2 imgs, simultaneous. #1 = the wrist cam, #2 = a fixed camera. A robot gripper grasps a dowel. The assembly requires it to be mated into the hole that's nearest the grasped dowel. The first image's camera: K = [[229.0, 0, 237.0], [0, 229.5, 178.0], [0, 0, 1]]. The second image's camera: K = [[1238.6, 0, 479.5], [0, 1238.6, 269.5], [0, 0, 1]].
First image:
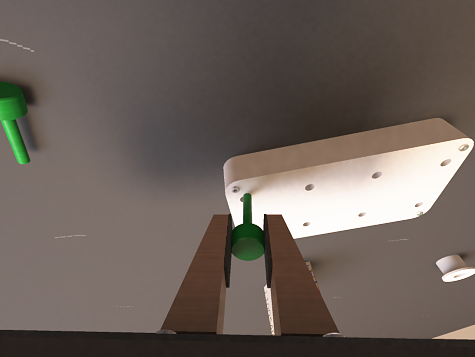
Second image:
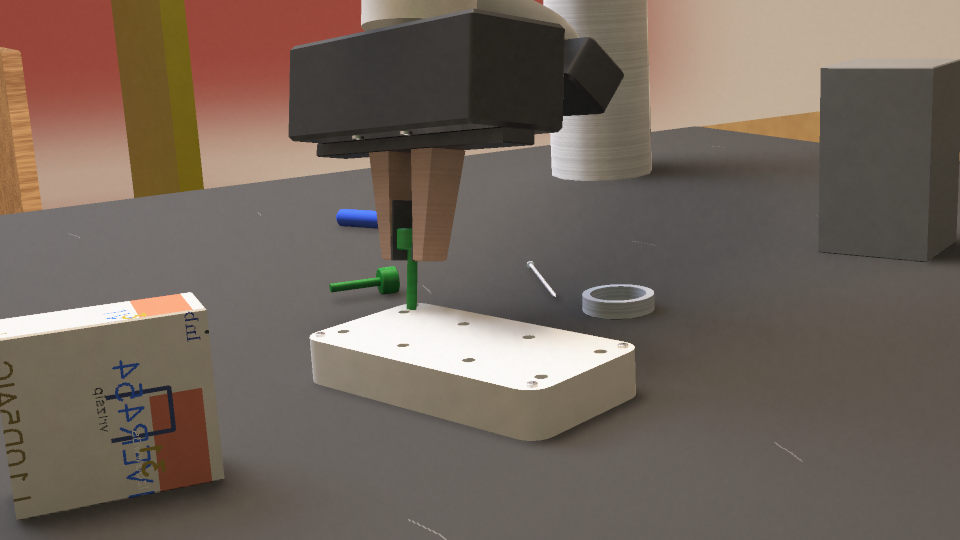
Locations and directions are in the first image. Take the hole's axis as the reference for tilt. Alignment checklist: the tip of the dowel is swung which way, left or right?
right
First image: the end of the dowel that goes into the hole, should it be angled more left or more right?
left
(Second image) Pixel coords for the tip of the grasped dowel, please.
[411, 309]
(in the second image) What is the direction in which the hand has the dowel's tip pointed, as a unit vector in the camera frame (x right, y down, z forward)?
[-0.02, 1.00, 0.02]
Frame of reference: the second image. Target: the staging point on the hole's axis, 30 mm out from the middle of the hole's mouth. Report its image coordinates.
[399, 241]
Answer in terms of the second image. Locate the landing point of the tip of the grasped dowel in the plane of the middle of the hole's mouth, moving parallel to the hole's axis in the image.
[411, 311]
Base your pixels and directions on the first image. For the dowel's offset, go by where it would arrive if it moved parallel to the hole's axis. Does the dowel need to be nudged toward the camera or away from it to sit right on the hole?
Away from it
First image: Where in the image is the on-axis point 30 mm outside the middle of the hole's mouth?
[253, 253]
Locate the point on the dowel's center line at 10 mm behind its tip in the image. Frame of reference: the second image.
[412, 285]
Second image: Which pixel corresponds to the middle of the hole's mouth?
[404, 311]
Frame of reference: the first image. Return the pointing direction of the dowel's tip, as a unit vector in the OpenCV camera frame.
[0.03, -0.55, 0.83]
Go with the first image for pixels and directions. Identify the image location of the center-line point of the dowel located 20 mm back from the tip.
[247, 224]
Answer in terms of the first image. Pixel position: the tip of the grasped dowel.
[247, 196]
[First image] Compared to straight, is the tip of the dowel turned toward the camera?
No
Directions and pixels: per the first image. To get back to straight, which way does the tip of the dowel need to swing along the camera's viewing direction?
Toward the camera
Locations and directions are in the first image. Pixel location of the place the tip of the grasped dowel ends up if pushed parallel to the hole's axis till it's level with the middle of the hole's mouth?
[247, 195]
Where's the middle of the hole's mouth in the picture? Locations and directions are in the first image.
[244, 199]
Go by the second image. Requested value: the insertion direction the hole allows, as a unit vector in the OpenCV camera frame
[0.05, 0.97, 0.23]
